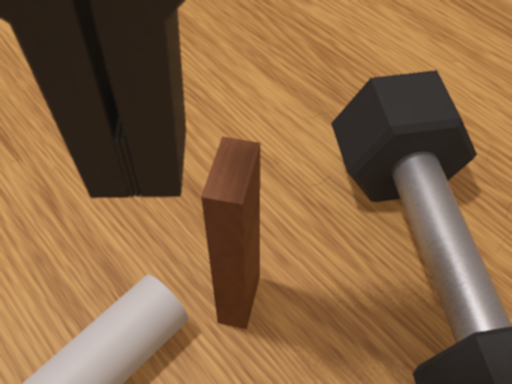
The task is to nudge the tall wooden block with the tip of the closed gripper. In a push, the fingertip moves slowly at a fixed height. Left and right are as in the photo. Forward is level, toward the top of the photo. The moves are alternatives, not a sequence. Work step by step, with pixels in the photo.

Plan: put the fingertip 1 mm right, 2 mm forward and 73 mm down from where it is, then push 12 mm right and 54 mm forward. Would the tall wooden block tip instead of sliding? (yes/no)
Center of mass: (236, 245)
Path: (182, 307) to (227, 171)
The push is 98 mm up, and the edge of the base is 14 mm past the center of mass.
Tipping takes table friction over about 0.1, and most tables have more.
Answer: yes

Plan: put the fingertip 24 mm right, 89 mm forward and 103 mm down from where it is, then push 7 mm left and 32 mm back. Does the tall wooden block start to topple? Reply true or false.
Center of mass: (236, 245)
Path: (255, 155) to (237, 215)
The push is 68 mm up, and the edge of the base is 14 mm past the center of mass.
Tipping takes table friction over about 0.2, and most tables have more.
Answer: true

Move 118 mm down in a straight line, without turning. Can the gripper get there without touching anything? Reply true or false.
Path of the gripper's tip: (140, 161) to (191, 366)
Height above the table: 171 mm to 53 mm
Nothing is in the way.
Answer: true
